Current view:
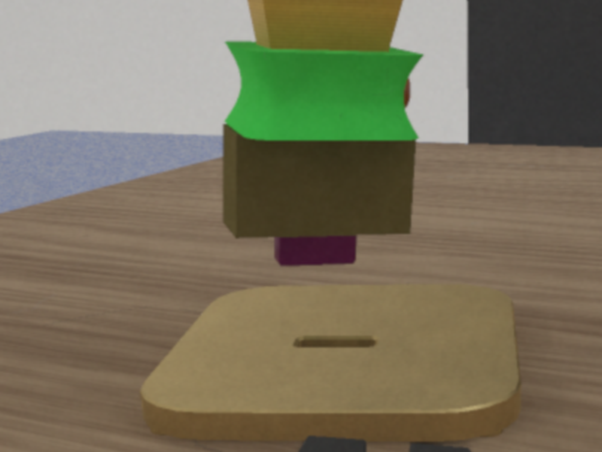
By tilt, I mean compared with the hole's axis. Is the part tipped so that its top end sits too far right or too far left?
right

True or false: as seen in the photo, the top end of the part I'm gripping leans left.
False

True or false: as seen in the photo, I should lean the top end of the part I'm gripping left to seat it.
True

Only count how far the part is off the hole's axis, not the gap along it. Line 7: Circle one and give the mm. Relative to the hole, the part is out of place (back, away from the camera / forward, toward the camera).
Forward, toward the camera, 19 mm

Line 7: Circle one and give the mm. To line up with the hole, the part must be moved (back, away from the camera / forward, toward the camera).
Back, away from the camera, 19 mm

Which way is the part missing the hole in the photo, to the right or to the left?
It's missing it to the left.
